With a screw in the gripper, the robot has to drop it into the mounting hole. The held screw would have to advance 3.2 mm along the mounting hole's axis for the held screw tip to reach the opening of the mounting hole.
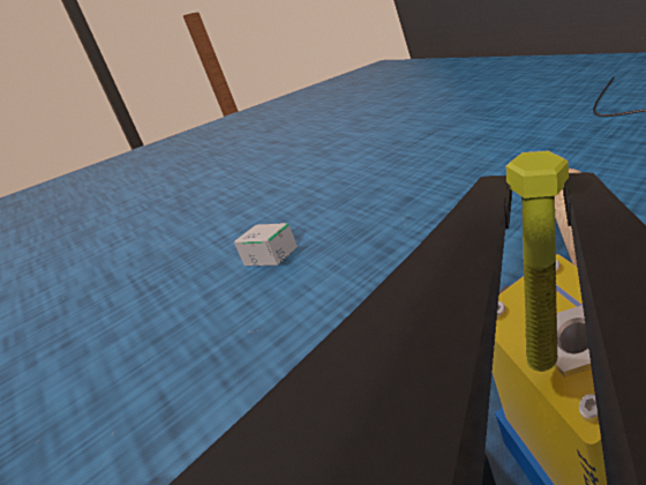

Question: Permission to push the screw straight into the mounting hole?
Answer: Not yet. Swing the screw's tail end 11° left and 3° to the near side, pivoting on its leading end. Move the screw 9.8 mm right and 6.1 mm to the far side. Then slide it straight in.
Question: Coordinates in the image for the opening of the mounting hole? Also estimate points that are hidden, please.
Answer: (576,335)
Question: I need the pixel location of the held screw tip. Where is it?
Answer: (542,358)
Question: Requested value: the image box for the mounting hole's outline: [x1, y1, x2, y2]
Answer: [558, 320, 593, 351]
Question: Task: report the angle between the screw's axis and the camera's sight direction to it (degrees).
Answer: 46°
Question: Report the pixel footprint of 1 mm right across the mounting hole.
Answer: 3.8
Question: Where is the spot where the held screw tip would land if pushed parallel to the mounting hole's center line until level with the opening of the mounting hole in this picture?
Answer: (544,368)
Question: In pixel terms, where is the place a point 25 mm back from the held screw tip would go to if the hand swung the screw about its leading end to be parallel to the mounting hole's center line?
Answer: (520,273)
